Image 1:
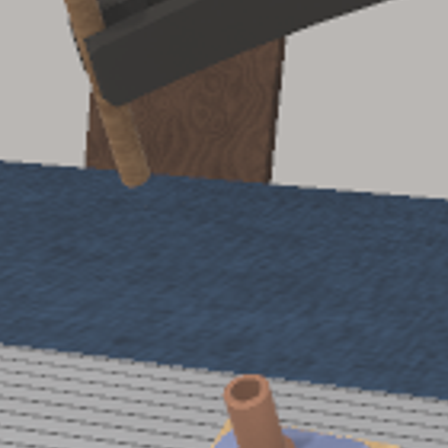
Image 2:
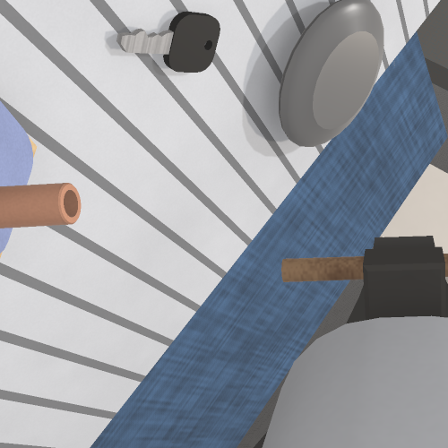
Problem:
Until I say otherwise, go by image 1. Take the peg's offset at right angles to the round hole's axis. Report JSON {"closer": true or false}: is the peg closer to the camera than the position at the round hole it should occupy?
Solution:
{"closer": false}
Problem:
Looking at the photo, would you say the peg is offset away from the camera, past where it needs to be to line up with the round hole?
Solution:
Yes
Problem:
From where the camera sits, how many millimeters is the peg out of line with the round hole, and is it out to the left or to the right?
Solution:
11 mm, to the left
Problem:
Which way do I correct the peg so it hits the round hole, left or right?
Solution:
right
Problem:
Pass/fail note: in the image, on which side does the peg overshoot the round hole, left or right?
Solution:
Left
